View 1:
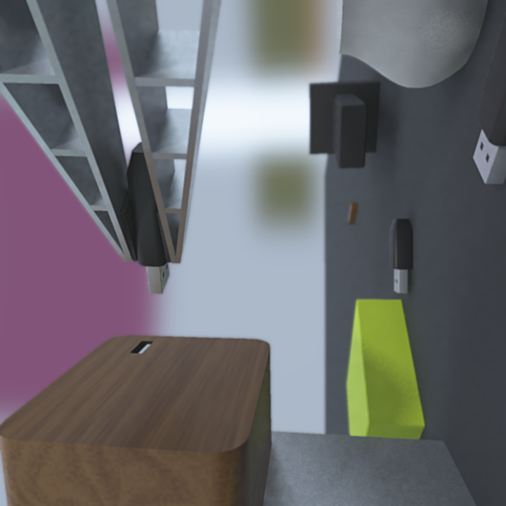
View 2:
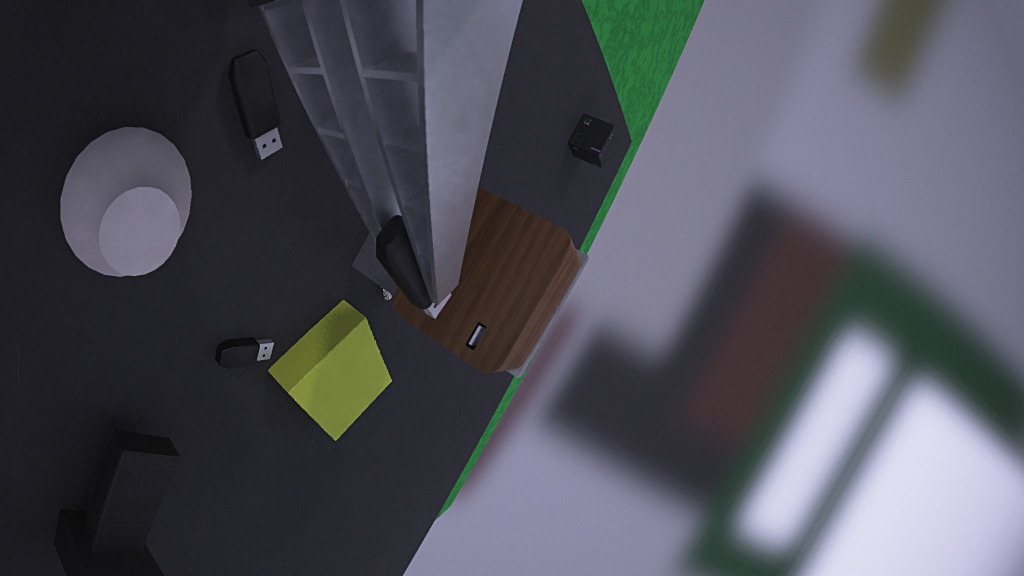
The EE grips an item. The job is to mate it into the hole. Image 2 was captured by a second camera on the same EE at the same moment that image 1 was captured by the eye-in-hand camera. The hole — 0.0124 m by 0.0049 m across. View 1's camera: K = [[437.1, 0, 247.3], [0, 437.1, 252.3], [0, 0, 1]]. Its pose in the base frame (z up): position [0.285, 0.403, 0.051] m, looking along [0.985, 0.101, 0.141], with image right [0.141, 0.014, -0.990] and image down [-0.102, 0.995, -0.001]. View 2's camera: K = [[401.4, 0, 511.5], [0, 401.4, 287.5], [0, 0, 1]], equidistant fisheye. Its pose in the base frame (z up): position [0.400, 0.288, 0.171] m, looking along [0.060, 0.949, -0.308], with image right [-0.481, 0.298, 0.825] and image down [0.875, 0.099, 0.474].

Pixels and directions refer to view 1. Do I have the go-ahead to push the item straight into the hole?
Not yet. Tilt the item's tail end 3 degrees right and 21 degrees away from the camera, pivoting on its tip. Roll it 5 degrees clockwise, as seen from its tail end. Move the item 8 mm left and 10 mm away from the camera. Then guide it straight in.
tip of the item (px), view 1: (160, 284)
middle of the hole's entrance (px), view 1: (141, 346)
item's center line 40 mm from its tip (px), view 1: (148, 174)
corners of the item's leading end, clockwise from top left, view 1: (157, 274), (170, 274), (162, 294), (149, 293)
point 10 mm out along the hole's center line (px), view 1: (140, 321)
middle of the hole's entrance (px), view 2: (476, 336)
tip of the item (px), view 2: (439, 304)
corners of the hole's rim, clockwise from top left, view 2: (478, 321), (487, 327), (473, 351), (464, 345)
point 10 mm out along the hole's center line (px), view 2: (467, 335)
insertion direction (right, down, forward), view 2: [0.27, 0.15, 0.95]
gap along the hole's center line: 26 mm
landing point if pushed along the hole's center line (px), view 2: (464, 311)
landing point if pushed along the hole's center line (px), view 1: (164, 354)
